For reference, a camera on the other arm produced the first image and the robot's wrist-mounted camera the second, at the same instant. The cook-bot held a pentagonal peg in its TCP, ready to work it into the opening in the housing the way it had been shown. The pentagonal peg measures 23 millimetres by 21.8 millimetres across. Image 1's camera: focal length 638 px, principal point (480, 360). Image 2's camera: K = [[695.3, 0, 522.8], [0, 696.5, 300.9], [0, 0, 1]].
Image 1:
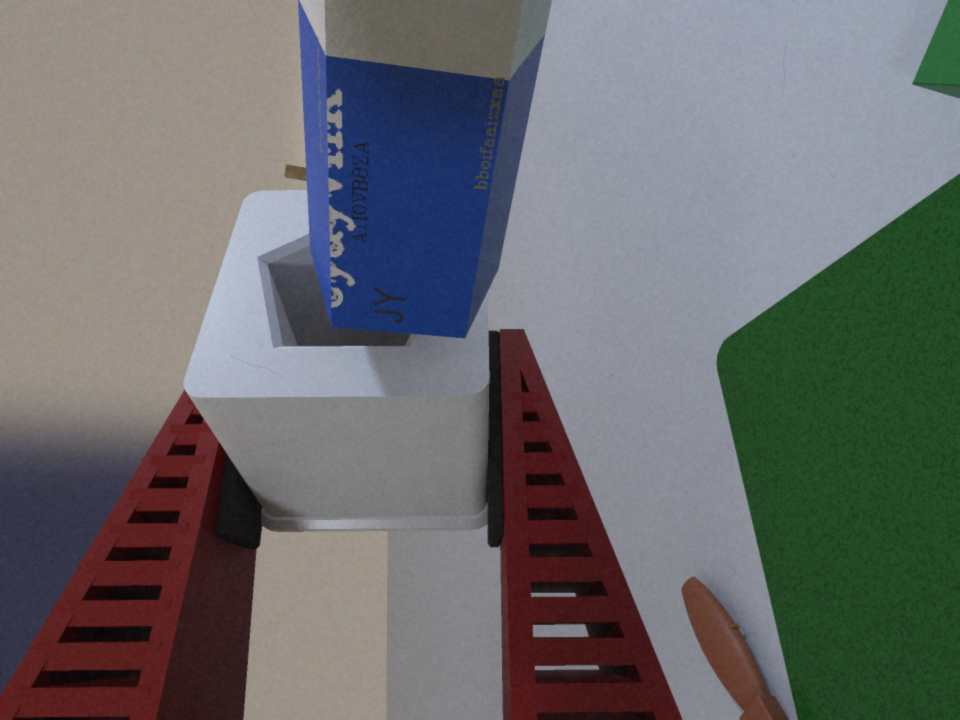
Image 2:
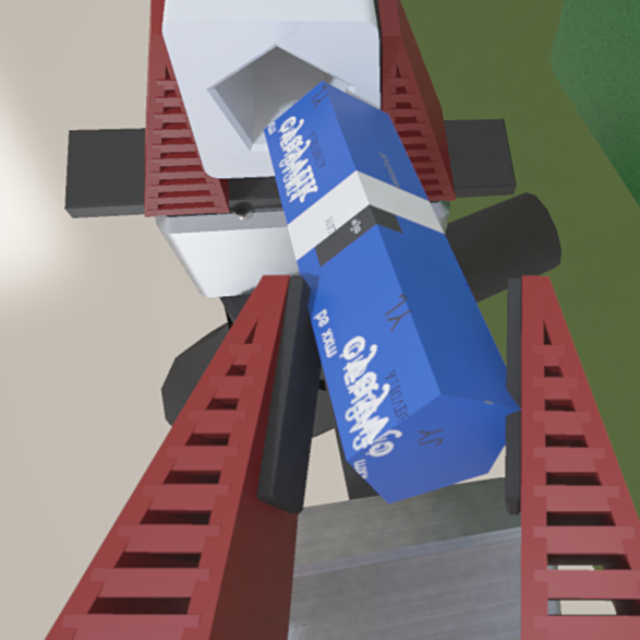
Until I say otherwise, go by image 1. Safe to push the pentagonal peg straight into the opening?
No. Tilt the pentagonal peg's back end 10.2° to the left and 7.4° nearer to the camera, pivoting on its tip. Shift the pentagonal peg 0.63 cm to the left and 0.57 cm further from the camera. Then push it straight in.
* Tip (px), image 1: (404, 278)
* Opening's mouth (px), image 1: (352, 279)
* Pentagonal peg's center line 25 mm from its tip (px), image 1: (420, 57)
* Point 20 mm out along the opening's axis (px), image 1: (320, 142)
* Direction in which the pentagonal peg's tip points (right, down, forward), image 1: [-0.14, 0.72, 0.68]
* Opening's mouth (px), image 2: (285, 106)
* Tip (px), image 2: (329, 138)
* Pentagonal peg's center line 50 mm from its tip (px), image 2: (396, 328)
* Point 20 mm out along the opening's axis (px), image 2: (289, 185)
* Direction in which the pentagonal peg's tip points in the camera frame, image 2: [-0.37, -0.70, 0.62]
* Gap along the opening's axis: 0.45 cm
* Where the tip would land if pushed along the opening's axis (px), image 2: (328, 122)
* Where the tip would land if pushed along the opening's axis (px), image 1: (407, 303)
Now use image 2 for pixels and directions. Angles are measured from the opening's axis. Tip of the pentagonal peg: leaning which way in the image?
Left
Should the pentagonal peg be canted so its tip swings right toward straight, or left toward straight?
Right
